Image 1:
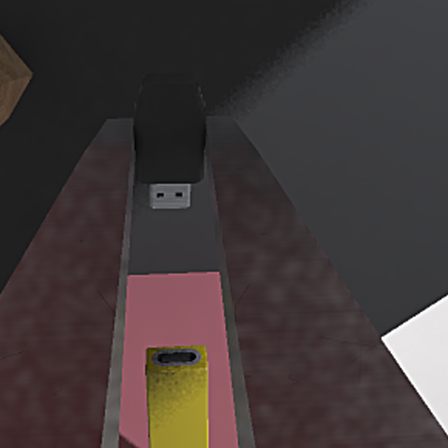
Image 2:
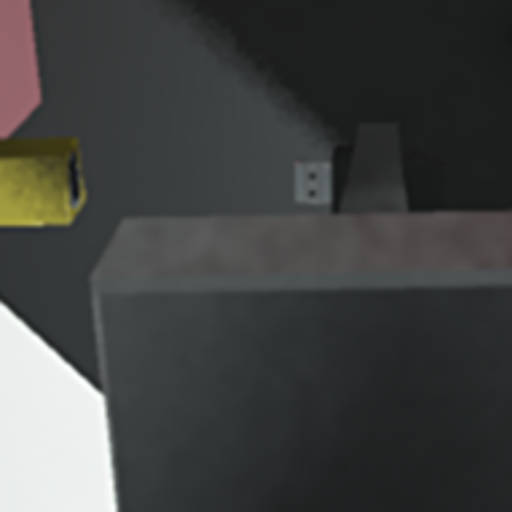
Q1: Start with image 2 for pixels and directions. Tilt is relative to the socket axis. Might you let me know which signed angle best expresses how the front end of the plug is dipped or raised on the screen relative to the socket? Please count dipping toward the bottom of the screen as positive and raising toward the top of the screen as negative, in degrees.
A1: -3°

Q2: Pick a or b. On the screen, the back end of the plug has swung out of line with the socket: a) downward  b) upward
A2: a

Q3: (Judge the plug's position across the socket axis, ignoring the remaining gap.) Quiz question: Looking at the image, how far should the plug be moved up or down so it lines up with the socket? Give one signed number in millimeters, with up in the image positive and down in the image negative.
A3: +1 mm

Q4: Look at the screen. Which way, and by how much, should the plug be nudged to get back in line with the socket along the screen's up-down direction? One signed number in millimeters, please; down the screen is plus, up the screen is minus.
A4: -1 mm

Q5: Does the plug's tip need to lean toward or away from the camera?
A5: It needs to lean toward the camera.

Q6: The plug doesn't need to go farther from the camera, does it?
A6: Yes, it does.

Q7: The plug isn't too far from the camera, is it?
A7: No, it isn't.

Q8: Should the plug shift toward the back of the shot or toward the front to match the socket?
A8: Toward the back
